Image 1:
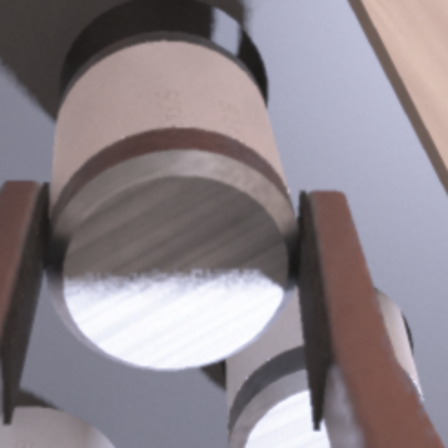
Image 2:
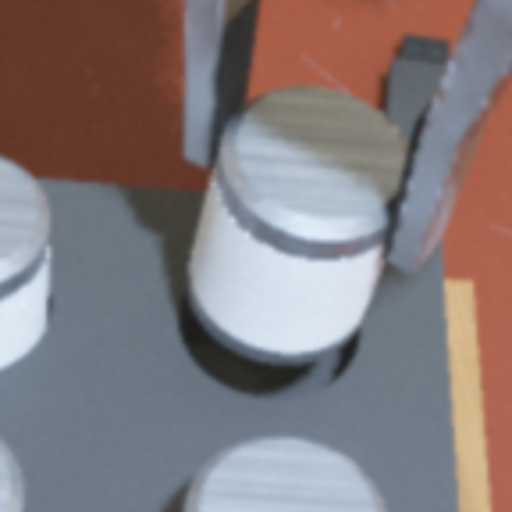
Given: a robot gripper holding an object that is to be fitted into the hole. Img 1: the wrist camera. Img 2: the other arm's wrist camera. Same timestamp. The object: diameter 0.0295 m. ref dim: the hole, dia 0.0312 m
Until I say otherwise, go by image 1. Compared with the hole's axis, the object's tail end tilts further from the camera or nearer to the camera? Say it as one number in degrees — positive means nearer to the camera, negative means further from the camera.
-1
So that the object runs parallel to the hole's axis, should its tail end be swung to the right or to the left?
left
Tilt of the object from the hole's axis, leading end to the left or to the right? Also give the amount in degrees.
left, 5°
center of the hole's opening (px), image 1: (164, 93)
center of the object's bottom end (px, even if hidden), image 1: (161, 120)
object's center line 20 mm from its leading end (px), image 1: (169, 196)
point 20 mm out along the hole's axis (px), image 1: (158, 159)
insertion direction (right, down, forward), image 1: [-0.05, -0.30, 0.95]
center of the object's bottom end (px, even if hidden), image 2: (273, 296)
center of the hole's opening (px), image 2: (269, 324)
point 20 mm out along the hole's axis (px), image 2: (285, 246)
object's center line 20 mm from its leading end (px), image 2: (298, 221)
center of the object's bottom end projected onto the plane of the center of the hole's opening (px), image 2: (267, 326)
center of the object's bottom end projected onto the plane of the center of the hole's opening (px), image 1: (163, 96)
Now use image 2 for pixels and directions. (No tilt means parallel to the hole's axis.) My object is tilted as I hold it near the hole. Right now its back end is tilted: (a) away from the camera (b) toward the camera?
b
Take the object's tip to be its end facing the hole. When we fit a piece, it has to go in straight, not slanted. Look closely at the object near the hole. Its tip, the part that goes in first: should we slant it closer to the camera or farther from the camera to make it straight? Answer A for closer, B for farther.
A
